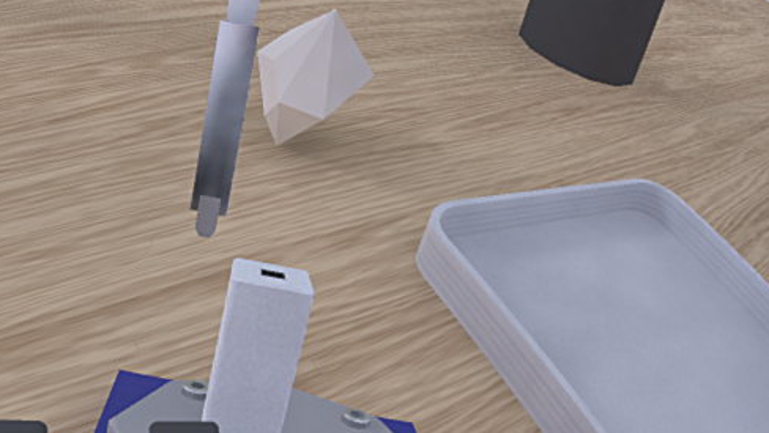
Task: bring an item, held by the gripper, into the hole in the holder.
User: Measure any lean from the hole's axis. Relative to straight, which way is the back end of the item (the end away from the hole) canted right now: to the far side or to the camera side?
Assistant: Camera side
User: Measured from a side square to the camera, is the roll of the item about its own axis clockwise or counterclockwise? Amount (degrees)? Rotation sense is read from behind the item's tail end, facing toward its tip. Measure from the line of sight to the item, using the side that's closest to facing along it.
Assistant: Hard to tell from this view: probably between 18.0° clockwise and 19.0° counterclockwise. A closer look or another angle would help.
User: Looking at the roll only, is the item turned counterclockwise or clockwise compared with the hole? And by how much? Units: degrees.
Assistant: Can't tell exactly from this view: probably between 9.0° clockwise and 28.0° counterclockwise. A closer look or another angle would help.
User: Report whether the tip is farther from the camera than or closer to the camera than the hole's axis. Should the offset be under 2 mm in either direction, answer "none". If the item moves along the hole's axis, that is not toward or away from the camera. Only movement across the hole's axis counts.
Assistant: farther
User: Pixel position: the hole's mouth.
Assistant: [272, 274]
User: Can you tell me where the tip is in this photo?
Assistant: [204, 235]
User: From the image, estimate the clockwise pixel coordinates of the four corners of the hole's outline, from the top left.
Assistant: [261, 268], [283, 273], [284, 279], [261, 275]
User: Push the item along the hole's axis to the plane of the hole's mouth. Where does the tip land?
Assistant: [202, 244]
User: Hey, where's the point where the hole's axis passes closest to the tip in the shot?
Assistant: [275, 263]
